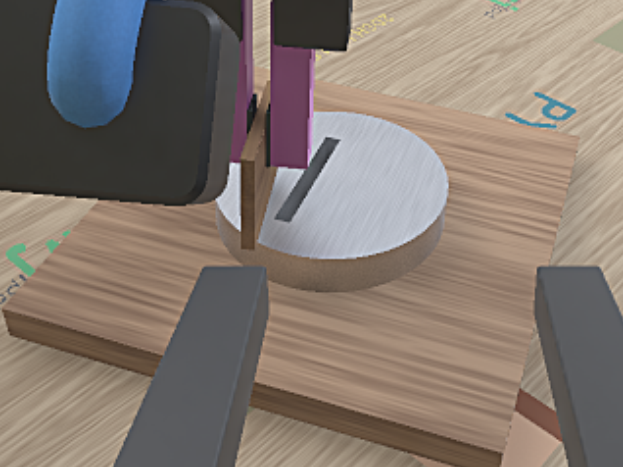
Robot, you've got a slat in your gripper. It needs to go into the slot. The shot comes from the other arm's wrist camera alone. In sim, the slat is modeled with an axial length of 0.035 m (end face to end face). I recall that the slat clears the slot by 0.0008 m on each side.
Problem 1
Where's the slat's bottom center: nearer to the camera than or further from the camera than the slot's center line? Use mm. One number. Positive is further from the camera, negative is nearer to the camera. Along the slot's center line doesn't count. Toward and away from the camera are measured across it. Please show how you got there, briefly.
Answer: Bottom at x=261, y=204, slot at x=309, y=177
Gap along the axis ≈ 6.0 mm
Pushed straight in, it lands at x=262, y=216
Its miss has a component of 38.5 px nearer to the camera
Scale that way ≈ 1.76 px/mm
Offset = 38.5 / 1.76 = 21.9 mm
=> -21.9

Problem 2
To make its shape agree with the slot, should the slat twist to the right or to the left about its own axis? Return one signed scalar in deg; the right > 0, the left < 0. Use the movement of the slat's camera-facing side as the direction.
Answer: -14

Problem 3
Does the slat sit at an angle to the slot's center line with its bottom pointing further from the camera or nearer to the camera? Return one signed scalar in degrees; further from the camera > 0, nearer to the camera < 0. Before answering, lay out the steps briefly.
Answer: If it were straight, the slat would be seen about 50° from end-on
It's seen about 54° from end-on
Its tail end leans 54 - 50 = 4° further from the camera, so its bottom points nearer to the camera
=> -4

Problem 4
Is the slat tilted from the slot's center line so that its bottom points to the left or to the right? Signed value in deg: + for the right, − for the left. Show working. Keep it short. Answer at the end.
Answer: Bottom at x=261, y=204
30 mm back along its center line: x=261, y=131
If it were straight, that would be at x=258, y=134
The difference has a component of 3.0 px to the right
At about 3.05 px/mm, that's 3.0 / 3.05 = 1.0 mm
Its tail end leans asin(1.0 / 30) = 2° that way, so its bottom points to the left
=> -2
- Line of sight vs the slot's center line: 51 degrees
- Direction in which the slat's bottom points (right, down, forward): [-0.08, 0.83, 0.55]
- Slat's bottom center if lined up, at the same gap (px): x=309, y=164
